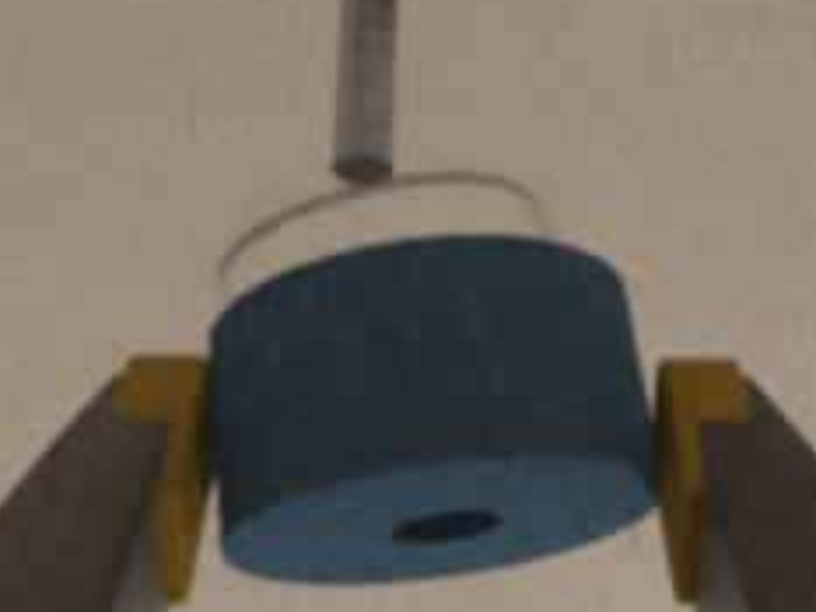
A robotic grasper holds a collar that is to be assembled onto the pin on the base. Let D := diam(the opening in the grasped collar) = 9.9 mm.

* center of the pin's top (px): (362, 169)
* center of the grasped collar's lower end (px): (419, 323)
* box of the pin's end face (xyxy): [331, 154, 393, 185]
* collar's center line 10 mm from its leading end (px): (433, 426)
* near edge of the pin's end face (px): (362, 154)
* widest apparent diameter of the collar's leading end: 420 px
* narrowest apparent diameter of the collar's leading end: 155 px
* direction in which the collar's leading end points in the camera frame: [-0.14, -0.88, 0.46]
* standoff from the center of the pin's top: 17.3 mm
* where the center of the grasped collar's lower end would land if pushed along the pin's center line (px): (422, 163)
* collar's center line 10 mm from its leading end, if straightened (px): (418, 425)

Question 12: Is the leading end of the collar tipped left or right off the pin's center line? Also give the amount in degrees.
7.8 degrees left

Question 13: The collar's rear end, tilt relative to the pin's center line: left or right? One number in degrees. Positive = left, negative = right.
-7.8

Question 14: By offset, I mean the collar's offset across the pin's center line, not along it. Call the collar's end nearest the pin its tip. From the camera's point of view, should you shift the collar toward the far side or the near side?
The far side

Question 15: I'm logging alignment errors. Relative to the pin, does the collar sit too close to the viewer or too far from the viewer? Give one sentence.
It sits too close to the viewer.

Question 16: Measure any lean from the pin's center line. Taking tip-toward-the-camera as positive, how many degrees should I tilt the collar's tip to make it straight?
-2.9 degrees

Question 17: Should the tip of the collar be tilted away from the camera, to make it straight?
Yes

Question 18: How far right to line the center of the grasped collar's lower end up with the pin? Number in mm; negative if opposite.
-5.9

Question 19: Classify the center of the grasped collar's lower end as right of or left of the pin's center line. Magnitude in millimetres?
5.9 mm right
